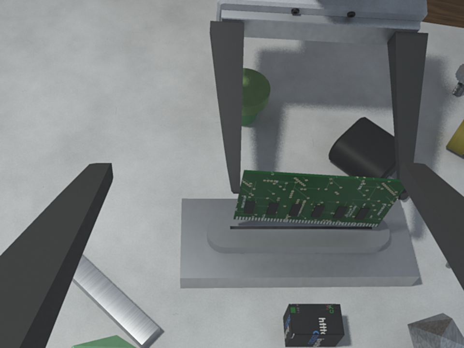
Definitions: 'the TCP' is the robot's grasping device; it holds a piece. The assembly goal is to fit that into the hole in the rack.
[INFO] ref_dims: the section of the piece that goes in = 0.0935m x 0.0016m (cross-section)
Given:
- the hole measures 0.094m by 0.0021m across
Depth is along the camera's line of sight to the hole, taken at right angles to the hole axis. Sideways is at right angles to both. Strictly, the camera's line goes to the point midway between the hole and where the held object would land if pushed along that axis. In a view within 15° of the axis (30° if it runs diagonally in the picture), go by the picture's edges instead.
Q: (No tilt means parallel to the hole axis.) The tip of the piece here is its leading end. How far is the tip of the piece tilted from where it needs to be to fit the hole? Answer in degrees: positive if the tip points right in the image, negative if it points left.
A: -2°

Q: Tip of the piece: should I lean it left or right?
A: Right.

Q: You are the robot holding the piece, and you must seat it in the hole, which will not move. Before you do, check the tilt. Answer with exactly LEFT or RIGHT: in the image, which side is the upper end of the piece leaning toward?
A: RIGHT

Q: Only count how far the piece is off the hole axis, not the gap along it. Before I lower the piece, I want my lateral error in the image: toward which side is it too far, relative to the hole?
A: The right.

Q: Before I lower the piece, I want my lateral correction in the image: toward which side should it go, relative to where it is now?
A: The left.

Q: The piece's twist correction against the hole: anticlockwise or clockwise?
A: The twist correction is anticlockwise.
